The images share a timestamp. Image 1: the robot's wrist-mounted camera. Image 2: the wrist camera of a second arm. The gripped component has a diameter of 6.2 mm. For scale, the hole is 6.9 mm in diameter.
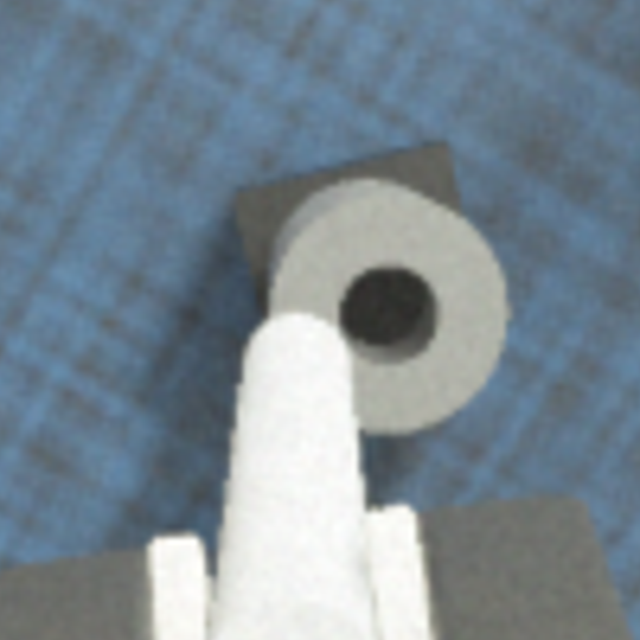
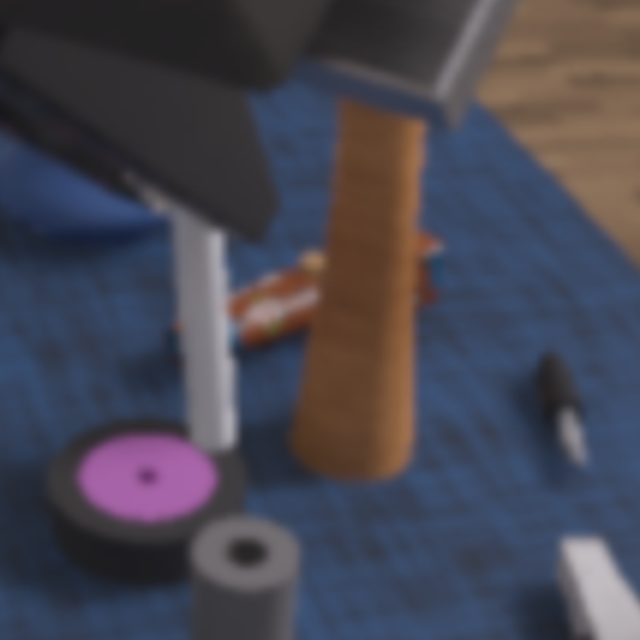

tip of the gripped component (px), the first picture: [296, 366]
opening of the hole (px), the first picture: [388, 315]
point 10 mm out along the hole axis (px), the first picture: [398, 330]
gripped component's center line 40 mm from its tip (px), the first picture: [292, 593]
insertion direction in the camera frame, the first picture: [0.00, -0.23, 0.97]
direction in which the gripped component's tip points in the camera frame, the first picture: [0.02, -0.33, 0.94]
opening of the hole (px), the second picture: [246, 552]
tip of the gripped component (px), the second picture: [212, 436]
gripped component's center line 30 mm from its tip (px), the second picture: [199, 268]
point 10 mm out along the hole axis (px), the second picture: [249, 501]
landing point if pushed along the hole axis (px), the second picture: [208, 535]
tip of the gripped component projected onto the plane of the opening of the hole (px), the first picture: [291, 332]
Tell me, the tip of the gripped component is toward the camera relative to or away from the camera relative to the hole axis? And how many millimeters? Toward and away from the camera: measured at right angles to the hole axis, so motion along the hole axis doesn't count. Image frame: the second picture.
away, 3.3 mm
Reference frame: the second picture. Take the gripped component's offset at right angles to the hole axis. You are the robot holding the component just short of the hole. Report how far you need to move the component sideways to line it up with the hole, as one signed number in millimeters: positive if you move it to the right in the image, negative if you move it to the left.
+5.9 mm
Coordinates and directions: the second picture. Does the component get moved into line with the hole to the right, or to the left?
right
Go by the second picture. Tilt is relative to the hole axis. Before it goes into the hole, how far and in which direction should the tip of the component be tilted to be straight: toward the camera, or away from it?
4° toward the camera
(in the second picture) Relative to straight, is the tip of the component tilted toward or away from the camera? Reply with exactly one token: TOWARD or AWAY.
AWAY
